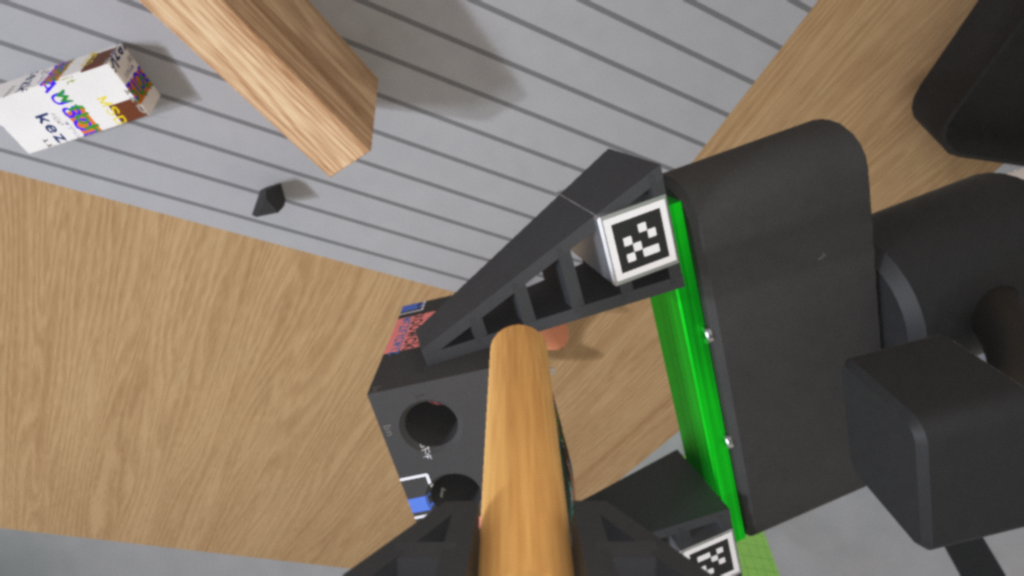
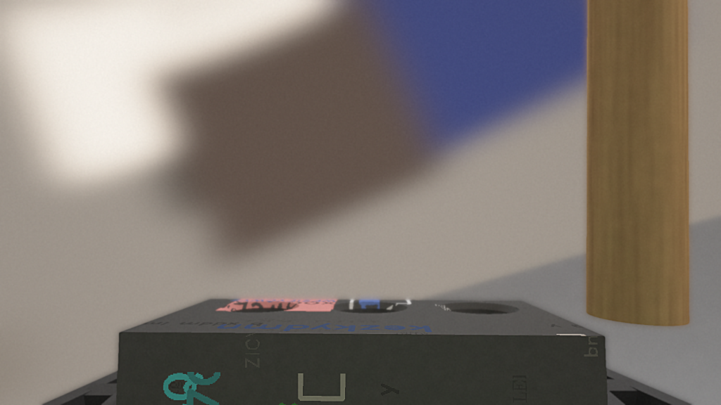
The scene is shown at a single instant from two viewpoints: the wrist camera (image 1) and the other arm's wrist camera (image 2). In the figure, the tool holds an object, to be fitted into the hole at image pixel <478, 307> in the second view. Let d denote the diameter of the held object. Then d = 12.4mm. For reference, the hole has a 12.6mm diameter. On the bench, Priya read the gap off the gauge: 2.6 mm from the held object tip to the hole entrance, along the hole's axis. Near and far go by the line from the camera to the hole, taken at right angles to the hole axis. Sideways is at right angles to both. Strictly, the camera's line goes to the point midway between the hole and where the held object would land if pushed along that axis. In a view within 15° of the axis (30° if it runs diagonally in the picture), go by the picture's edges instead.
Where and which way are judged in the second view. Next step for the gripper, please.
Shift the object 23.5 mm left and 18.4 mm to the far side. Then slide it straight in.
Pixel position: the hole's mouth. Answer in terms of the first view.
[430, 427]
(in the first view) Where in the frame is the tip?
[518, 350]
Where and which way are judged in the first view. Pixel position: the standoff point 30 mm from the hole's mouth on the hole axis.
[411, 515]
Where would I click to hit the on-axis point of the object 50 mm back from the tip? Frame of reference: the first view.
[523, 500]
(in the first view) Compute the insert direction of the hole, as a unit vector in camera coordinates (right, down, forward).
[0.01, -0.39, 0.92]
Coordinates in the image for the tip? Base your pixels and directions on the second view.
[635, 316]
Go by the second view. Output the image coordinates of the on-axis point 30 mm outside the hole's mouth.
[476, 153]
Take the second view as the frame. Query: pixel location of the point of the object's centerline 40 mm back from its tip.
[635, 32]
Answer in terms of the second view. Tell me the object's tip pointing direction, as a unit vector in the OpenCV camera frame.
[-0.02, 1.00, -0.04]
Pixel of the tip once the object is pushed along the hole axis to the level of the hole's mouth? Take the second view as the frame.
[635, 336]
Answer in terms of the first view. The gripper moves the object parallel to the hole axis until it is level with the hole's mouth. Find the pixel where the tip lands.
[518, 345]
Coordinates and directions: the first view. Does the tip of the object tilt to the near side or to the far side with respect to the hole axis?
far side
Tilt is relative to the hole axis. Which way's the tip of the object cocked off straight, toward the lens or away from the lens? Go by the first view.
Away
